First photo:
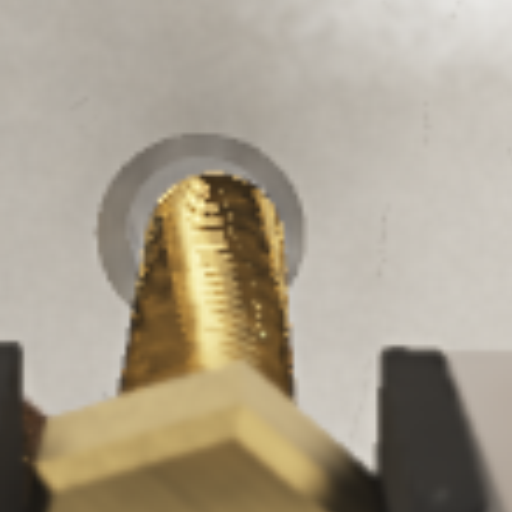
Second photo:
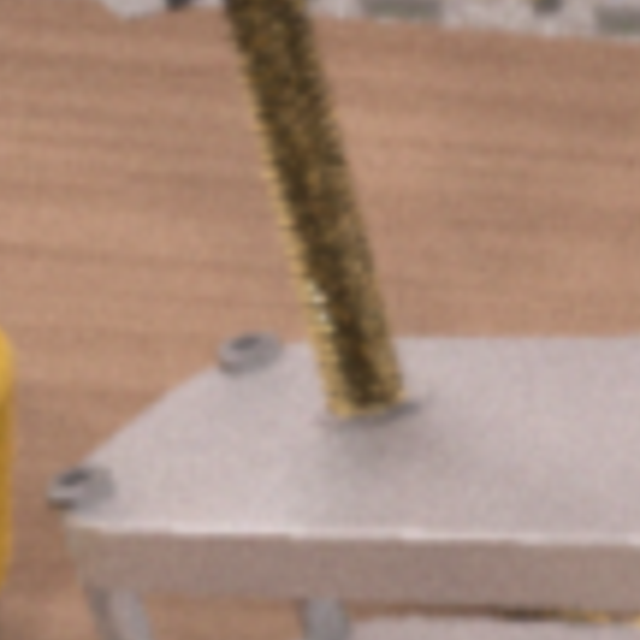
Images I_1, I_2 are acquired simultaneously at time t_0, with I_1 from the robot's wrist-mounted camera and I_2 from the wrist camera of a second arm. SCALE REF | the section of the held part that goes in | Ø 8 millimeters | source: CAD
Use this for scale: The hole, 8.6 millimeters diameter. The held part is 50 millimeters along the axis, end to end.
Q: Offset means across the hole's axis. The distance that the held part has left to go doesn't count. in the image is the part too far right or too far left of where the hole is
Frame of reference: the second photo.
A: too far left

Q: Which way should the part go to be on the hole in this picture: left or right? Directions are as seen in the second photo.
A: right

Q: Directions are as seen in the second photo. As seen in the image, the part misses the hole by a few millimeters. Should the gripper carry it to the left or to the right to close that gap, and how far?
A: To the right, 0.8 mm
